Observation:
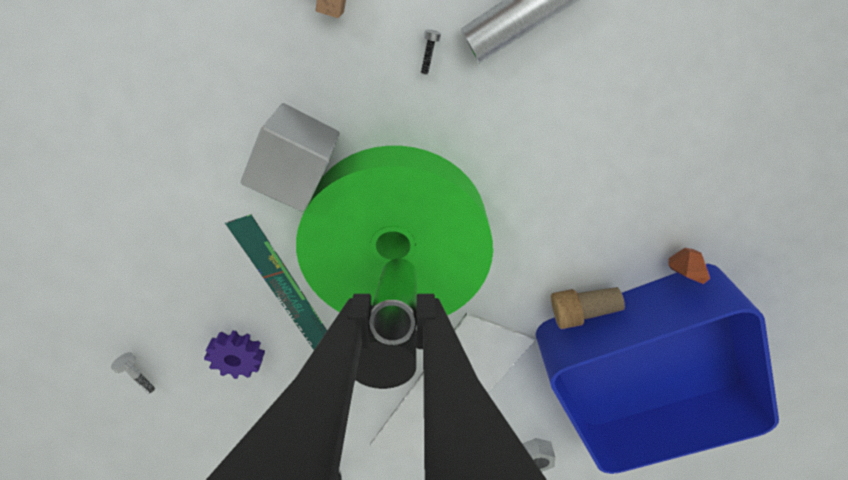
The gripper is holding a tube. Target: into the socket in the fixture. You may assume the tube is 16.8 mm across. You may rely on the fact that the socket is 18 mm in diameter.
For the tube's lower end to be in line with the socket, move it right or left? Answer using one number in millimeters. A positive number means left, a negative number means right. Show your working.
Tip at (399, 275), socket at (393, 245)
Gap along the axis ≈ 25.6 mm
Pushed straight in, it lands at (400, 244)
Its miss has a component of 7.6 px right
Scale that way ≈ 1.94 px/mm
Offset = 7.6 / 1.94 = 3.9 mm
Answer: 3.9
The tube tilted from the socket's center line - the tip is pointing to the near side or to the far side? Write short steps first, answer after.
If it were straight, the tube would be seen about 39° from end-on
It's seen about 18° from end-on
Its rear end leans 39 - 18 = 21° to the near side, so its tip points to the far side
Answer: Far side
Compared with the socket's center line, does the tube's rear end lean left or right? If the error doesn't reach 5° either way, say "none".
none
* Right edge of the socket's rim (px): (410, 246)
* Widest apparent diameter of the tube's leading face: 36 px
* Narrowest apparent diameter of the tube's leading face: 34 px
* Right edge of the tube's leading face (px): (417, 276)
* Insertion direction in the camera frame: [-0.01, -0.55, 0.84]
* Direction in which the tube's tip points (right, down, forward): [0.00, -0.21, 0.98]
